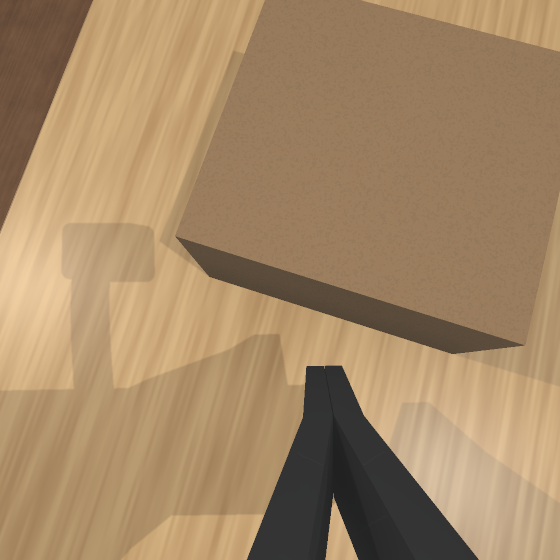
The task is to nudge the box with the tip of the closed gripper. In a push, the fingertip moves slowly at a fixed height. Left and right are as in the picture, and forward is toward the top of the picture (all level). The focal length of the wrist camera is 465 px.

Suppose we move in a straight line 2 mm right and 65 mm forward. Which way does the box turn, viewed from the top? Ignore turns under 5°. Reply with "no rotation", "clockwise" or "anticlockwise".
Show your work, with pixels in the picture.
The push goes from (324, 401) to (325, 198).
In the picture, it goes mostly up.
The center of mass is at (371, 183). Projected to the push's height, it's at (382, 157).
The push's line passes left of the center of mass.
Pushing up, left of the center of mass, turns it clockwise.
Answer: clockwise

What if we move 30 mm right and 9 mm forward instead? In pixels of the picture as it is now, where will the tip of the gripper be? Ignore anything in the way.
(421, 371)
